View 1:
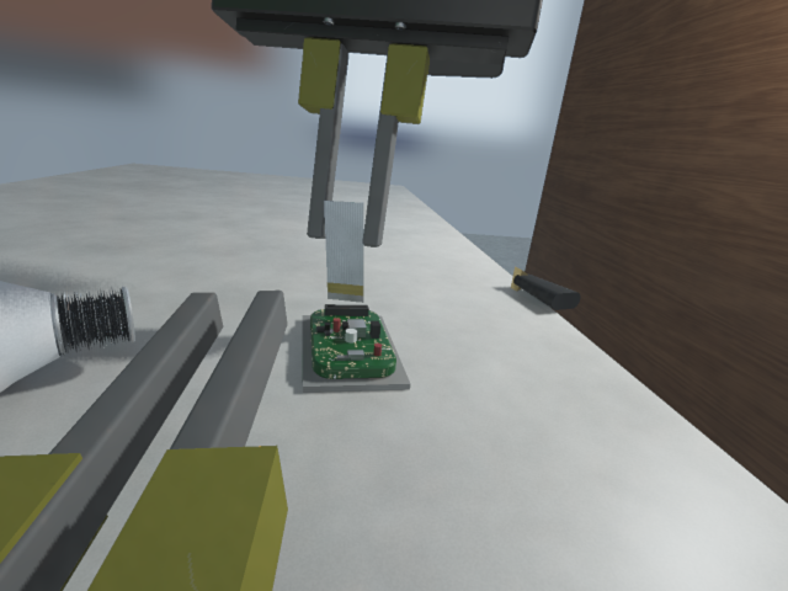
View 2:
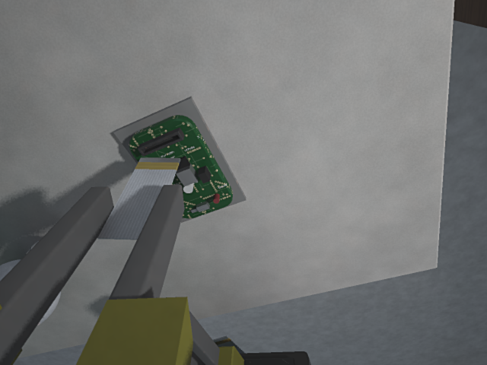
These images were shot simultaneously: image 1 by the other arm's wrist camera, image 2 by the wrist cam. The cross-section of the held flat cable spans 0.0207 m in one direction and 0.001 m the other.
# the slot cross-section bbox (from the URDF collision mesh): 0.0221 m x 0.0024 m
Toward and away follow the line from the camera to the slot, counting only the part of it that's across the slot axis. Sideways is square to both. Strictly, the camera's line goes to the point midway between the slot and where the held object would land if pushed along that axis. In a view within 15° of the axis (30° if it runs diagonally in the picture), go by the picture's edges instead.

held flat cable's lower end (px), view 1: (345, 300)
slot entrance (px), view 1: (346, 306)
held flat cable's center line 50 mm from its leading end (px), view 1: (344, 210)
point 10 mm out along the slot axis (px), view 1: (348, 289)
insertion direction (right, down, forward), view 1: [-0.09, 0.94, 0.34]
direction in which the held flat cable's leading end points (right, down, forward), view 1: [-0.02, 0.93, 0.38]
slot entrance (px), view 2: (160, 144)
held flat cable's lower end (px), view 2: (160, 158)
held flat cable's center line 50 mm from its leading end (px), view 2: (128, 229)
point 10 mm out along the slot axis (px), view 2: (156, 154)
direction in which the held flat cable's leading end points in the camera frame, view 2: [0.04, -0.62, 0.78]
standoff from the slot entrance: 5.6 mm
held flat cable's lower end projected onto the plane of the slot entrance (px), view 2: (162, 153)
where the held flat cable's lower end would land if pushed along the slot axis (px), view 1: (345, 309)

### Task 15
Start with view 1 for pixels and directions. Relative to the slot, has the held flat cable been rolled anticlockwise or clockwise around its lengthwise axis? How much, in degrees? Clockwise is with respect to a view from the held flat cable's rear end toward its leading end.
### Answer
clockwise, 23°

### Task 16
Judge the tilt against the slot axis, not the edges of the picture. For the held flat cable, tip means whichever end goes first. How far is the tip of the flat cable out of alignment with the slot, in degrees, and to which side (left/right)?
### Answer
4 degrees, right

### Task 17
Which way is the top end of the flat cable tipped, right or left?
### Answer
It's tipped left.

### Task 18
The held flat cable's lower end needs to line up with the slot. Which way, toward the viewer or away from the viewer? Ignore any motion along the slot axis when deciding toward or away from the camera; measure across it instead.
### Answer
away

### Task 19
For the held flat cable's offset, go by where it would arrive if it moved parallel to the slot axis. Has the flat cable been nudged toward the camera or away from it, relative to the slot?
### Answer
Toward it

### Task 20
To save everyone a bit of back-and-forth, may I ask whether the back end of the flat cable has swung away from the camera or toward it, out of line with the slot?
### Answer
Toward

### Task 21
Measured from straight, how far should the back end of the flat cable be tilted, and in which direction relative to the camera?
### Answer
2°, away from the camera
